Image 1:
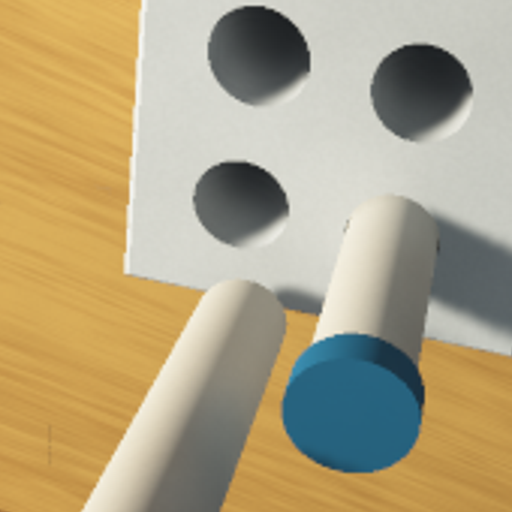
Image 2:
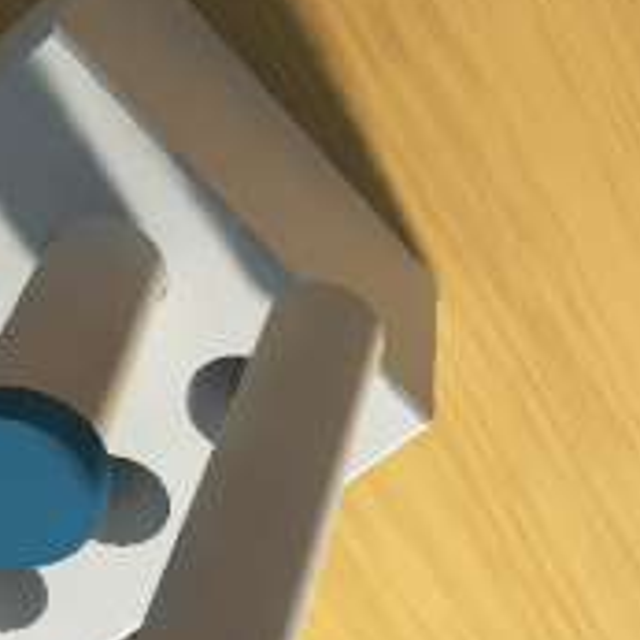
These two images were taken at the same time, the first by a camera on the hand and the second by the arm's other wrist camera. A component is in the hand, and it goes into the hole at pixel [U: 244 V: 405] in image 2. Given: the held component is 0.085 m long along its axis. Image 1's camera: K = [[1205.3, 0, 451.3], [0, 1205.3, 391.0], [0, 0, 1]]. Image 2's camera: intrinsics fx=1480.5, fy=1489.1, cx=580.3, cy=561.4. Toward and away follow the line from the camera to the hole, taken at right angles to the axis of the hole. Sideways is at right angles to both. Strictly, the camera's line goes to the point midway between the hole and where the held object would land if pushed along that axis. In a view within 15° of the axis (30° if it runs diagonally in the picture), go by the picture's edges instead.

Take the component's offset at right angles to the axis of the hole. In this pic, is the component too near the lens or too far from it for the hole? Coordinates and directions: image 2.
Too near
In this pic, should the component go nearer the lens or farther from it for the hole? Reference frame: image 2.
Farther
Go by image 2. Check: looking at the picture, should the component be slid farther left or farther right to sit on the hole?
Farther left
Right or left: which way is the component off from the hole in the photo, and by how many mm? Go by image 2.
Right, 7.9 mm
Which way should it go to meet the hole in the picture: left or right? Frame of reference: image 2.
Left
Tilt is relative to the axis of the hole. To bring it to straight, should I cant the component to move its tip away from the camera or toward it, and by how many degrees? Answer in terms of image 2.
Tip away from the camera, 6.0°
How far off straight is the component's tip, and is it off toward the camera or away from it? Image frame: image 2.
6.0°, toward the camera
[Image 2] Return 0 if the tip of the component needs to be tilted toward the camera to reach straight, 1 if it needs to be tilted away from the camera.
1
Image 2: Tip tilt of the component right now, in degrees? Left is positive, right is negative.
-5.3°
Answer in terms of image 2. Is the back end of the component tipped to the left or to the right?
left
